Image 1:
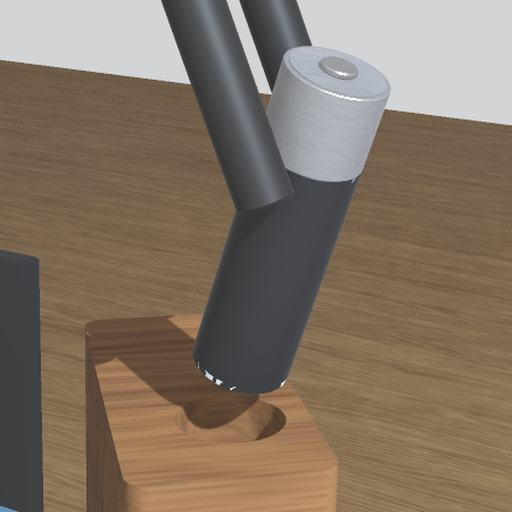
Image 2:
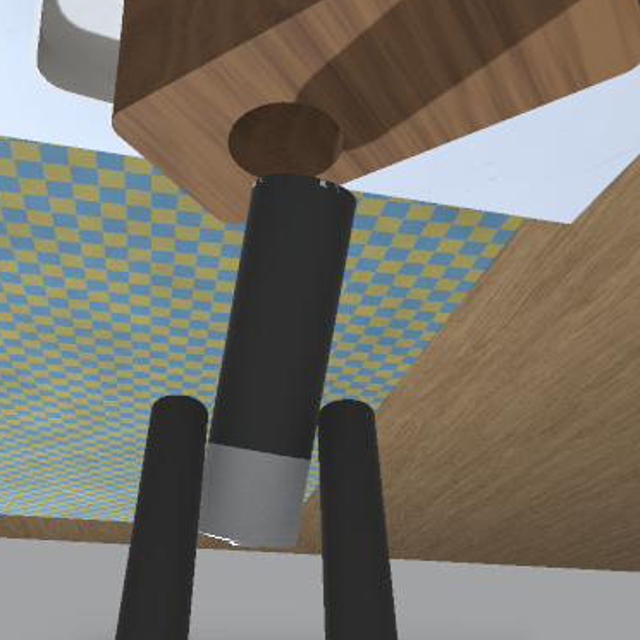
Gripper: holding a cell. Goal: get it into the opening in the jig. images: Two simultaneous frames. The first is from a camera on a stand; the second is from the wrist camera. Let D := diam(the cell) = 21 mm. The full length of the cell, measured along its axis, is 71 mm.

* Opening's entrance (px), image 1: (230, 418)
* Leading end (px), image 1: (240, 362)
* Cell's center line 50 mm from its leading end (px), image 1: (307, 162)
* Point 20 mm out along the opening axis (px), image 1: (232, 329)
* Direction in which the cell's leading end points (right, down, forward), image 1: [-0.29, 0.83, 0.47]
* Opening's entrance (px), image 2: (285, 145)
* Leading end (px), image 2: (304, 192)
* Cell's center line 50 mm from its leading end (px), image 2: (261, 440)
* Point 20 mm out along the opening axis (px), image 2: (283, 229)
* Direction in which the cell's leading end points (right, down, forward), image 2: [0.17, -0.98, -0.02]
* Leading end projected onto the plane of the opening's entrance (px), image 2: (305, 146)
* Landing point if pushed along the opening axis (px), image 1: (239, 411)
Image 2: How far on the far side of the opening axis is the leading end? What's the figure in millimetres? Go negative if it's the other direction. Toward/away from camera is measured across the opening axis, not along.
0.3
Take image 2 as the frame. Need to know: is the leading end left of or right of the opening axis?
Right
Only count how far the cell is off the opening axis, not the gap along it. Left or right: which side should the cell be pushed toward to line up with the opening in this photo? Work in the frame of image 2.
left
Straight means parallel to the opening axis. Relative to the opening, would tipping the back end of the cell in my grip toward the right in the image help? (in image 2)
Yes
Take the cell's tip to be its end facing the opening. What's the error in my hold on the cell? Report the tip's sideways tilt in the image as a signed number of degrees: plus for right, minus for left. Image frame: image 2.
9°
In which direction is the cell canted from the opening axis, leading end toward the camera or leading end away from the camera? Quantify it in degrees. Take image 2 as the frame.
Toward, 19 deg
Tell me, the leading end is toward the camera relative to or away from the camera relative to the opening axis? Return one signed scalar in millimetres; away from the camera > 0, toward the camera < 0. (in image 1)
3.7
